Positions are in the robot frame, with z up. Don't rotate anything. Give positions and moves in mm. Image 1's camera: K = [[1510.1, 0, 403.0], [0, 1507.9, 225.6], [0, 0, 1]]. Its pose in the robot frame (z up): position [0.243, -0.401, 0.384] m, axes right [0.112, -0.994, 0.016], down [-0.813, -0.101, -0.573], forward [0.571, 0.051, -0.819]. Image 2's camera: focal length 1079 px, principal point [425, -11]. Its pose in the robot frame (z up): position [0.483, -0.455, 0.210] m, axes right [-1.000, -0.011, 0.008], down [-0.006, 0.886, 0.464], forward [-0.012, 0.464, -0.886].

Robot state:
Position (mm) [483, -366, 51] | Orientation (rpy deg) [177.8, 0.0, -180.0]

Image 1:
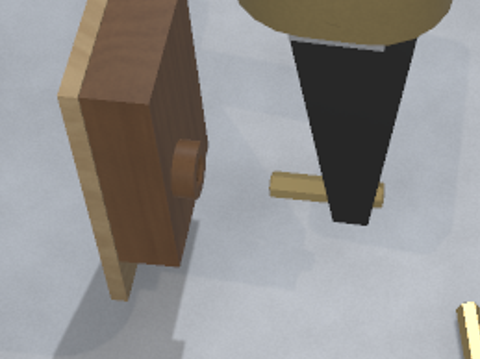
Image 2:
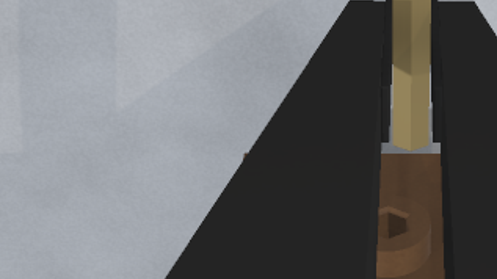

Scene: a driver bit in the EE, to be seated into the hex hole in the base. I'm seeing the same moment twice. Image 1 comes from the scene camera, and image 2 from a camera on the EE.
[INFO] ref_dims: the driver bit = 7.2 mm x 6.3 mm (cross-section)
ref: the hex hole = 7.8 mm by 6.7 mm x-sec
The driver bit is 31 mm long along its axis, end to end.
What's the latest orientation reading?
[177.8, 0.0, -180.0]
